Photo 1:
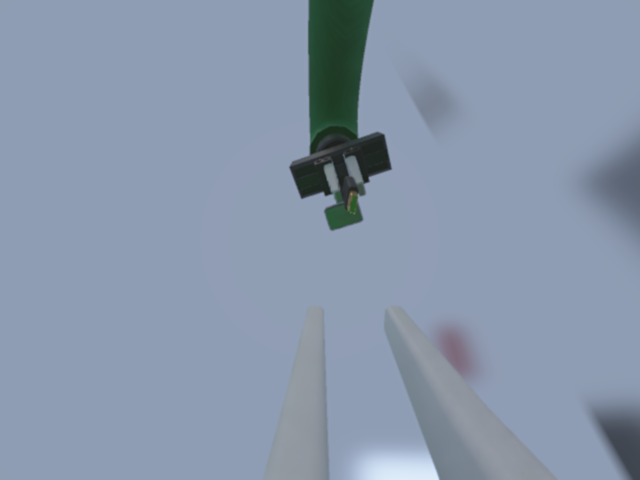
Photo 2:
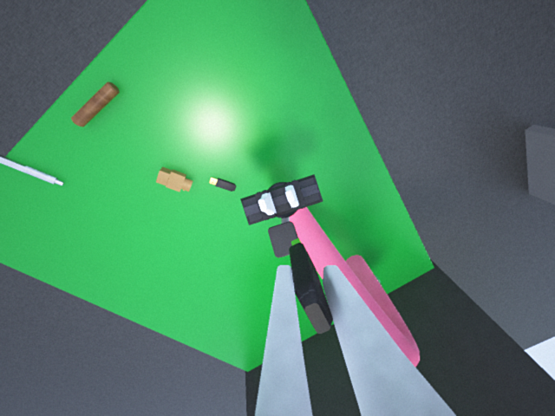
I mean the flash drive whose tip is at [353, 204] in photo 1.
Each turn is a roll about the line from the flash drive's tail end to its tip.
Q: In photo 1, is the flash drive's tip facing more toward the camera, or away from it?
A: Toward
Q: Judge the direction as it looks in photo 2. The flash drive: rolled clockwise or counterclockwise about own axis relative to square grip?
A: Counterclockwise
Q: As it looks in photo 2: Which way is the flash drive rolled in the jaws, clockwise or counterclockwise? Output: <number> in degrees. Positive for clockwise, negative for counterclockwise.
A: -27
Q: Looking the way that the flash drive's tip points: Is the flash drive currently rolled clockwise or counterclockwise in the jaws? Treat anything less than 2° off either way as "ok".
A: Counterclockwise
